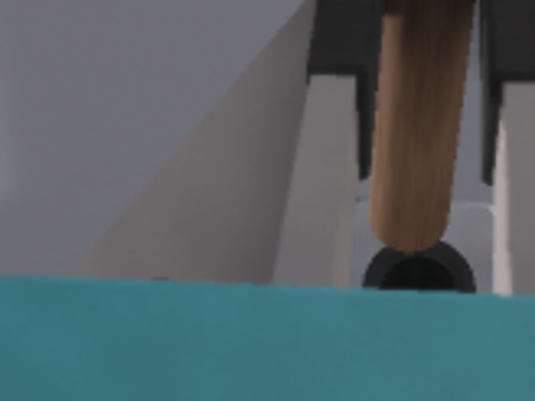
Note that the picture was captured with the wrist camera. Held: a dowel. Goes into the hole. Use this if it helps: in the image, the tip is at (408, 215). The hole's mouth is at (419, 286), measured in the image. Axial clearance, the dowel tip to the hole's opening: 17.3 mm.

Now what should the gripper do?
Tilt the dowel's back end 2.6 degrees left, pivoting on its tip. Move the dowel 1.8 mm right and 1.1 mm away from the camera. Then slide it straight in.
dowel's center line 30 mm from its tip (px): (423, 59)
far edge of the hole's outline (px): (419, 251)
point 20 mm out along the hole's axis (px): (422, 195)
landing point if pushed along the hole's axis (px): (406, 293)
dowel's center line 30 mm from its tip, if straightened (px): (412, 55)
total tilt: 2.8 degrees
